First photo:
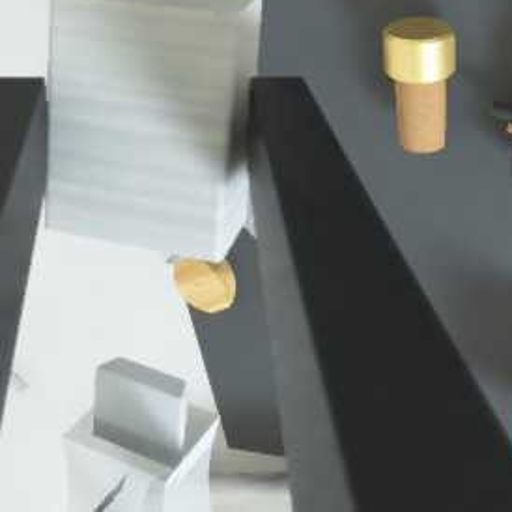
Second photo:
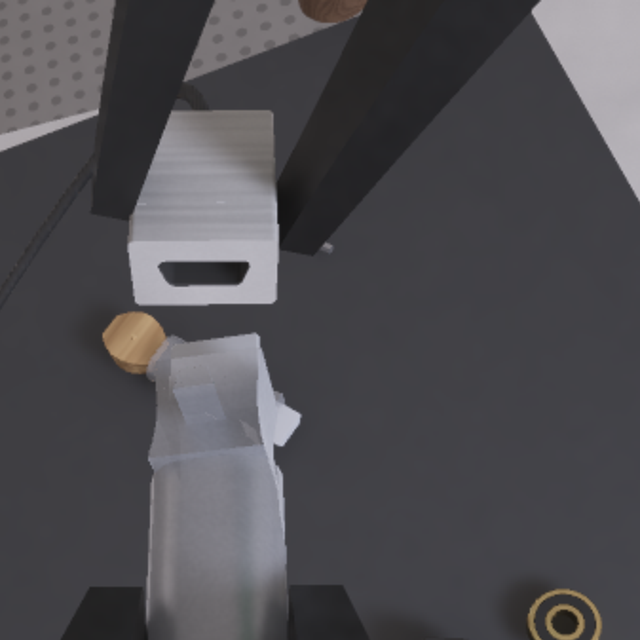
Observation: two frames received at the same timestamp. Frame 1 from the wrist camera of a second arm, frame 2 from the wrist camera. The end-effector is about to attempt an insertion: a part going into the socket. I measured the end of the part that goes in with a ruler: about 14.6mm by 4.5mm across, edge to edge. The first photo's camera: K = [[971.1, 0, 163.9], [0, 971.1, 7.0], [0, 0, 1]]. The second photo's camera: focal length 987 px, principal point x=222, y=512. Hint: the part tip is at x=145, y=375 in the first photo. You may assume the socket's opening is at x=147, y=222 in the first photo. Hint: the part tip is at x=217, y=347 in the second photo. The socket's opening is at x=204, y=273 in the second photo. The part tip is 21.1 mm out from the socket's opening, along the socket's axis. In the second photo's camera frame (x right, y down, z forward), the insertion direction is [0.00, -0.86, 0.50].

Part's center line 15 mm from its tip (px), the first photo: x=140, y=466
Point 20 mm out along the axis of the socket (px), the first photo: x=141, y=346
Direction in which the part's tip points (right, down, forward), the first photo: [0.05, -0.97, -0.22]
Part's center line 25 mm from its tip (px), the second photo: x=217, y=476
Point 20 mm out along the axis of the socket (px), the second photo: x=203, y=361
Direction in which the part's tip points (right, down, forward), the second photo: [0.00, -0.86, 0.50]
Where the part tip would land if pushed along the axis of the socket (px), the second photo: x=217, y=253
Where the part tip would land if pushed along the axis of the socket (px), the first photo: x=151, y=239

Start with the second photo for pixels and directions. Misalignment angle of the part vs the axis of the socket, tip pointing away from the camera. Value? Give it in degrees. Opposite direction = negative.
0.0

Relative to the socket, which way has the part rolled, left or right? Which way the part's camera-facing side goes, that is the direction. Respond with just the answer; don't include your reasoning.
Left

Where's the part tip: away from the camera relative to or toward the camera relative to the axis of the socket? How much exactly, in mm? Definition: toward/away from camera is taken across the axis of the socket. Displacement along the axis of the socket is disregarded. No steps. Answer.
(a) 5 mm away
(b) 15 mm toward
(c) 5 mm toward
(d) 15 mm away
c
